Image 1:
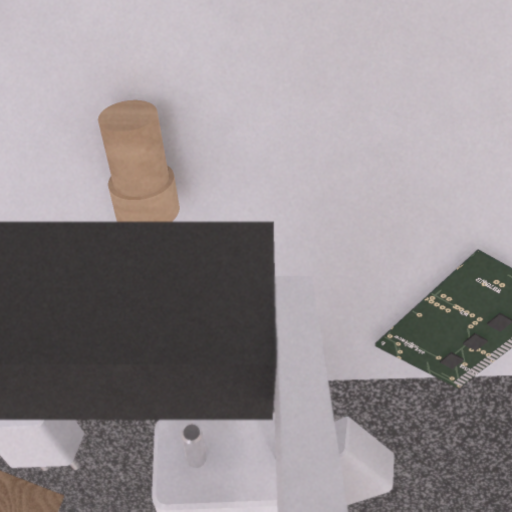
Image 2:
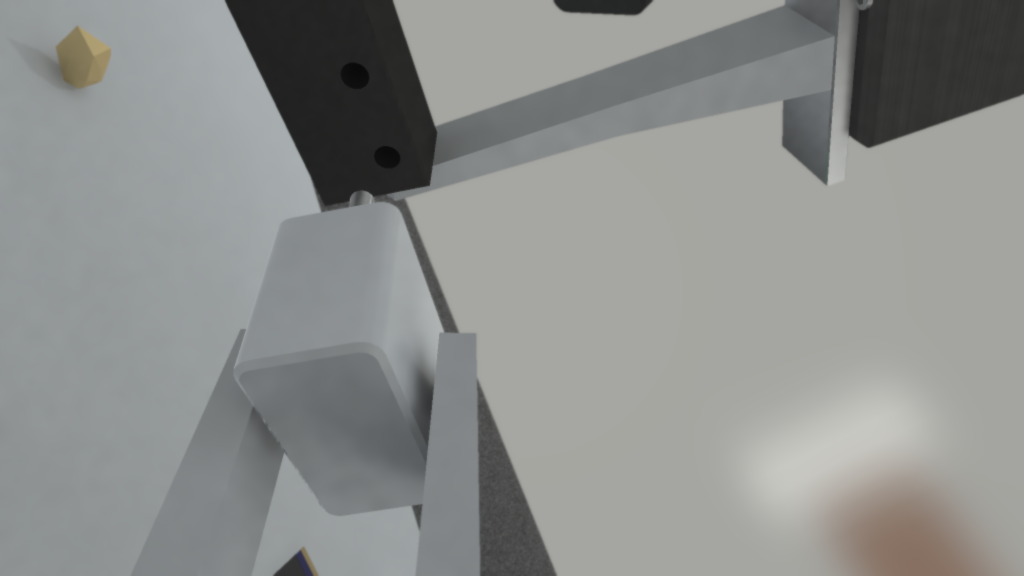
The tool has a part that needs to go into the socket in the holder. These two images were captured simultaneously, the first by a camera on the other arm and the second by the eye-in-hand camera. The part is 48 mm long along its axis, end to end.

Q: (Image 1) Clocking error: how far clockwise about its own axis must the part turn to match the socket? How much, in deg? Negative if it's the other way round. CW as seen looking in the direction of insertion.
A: -2
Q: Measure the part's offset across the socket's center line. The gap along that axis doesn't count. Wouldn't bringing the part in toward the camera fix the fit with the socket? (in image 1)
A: No
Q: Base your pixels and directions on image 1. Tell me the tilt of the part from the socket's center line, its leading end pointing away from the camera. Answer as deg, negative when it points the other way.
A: +2
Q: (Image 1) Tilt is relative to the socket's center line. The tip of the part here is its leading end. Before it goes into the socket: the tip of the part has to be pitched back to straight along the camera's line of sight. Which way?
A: Toward the lens
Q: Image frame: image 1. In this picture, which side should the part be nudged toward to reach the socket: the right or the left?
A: It should be nudged toward the left.
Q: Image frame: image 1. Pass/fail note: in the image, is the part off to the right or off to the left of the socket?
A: Off to the right
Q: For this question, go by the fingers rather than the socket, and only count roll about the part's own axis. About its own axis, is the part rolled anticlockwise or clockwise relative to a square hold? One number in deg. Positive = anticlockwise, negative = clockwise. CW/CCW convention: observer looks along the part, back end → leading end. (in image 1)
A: +12
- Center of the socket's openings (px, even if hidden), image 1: (163, 384)
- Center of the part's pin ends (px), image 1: (239, 430)
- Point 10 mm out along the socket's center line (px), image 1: (168, 405)
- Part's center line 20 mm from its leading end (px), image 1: (240, 464)
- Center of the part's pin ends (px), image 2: (378, 238)
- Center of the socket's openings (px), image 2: (371, 118)
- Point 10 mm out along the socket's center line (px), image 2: (364, 144)
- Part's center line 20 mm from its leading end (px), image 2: (368, 310)
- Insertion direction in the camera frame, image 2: [-0.01, -0.67, 0.74]
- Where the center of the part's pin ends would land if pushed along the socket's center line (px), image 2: (392, 170)
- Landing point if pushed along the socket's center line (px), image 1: (237, 384)
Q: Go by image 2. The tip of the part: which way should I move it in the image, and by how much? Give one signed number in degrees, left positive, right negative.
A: -2°
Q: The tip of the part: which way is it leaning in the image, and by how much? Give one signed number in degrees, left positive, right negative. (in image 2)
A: 2°
